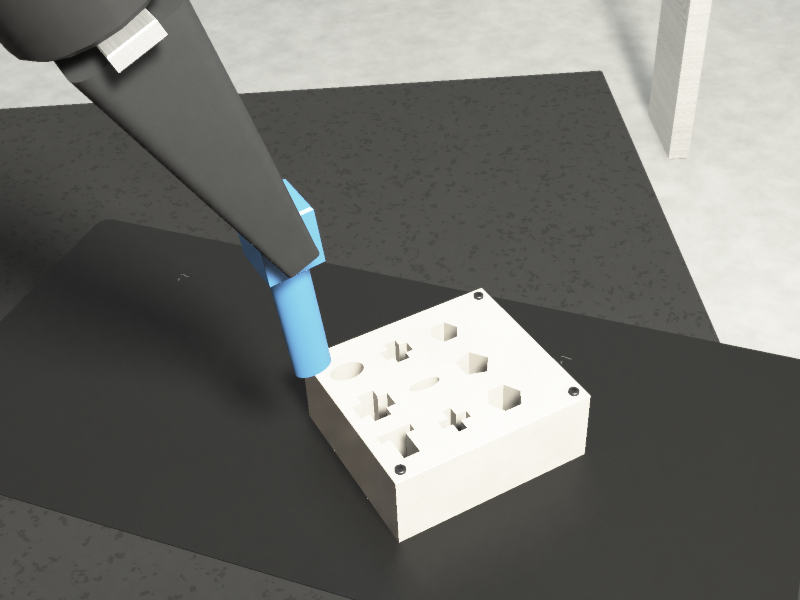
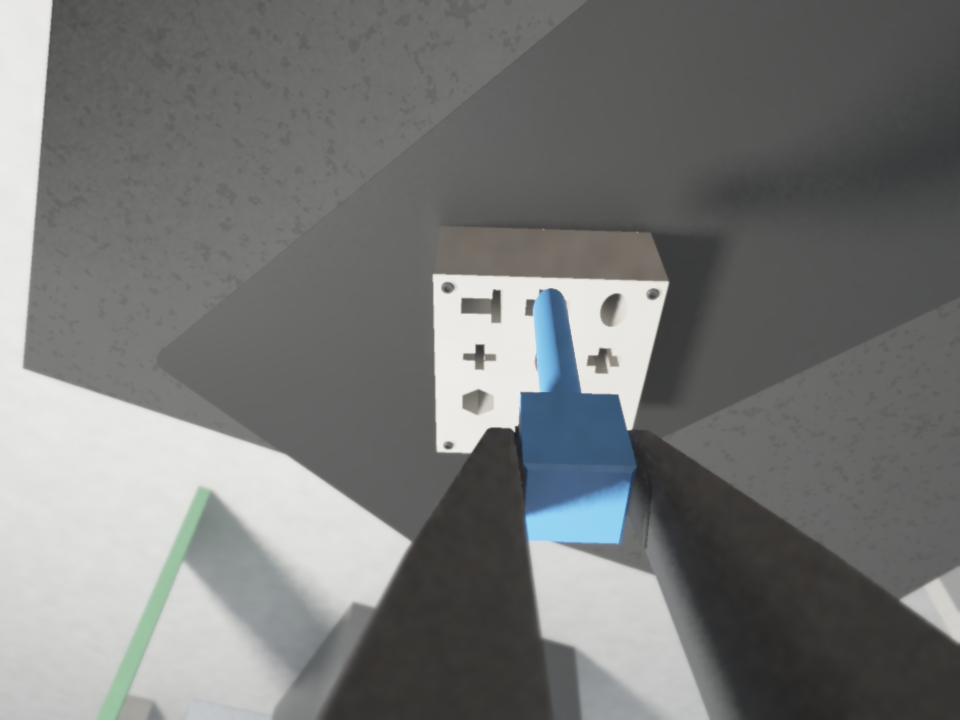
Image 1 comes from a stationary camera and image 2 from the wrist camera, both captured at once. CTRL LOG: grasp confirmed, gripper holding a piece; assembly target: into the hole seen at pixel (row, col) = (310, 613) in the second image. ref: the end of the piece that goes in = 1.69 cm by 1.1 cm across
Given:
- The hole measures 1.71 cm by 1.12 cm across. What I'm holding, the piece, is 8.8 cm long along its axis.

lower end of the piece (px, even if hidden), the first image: [313, 367]
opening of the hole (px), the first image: [347, 371]
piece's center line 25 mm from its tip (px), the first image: [302, 326]
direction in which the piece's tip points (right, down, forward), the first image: [0.12, 0.72, 0.68]
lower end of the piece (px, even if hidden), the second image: [549, 309]
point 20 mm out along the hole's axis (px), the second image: [621, 340]
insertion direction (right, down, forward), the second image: [0.02, -0.64, 0.77]
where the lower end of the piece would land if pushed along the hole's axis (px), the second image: [542, 245]
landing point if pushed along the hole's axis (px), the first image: [321, 436]
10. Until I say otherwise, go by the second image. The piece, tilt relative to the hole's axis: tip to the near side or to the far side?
far side
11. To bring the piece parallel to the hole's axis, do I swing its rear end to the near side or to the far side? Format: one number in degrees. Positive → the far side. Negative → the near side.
6
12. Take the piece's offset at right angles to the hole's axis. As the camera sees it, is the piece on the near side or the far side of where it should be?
the near side
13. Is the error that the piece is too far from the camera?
No
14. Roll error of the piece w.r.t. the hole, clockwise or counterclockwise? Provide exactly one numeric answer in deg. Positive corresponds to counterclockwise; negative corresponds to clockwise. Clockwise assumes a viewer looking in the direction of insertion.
1
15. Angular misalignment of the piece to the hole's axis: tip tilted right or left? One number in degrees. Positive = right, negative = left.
-1
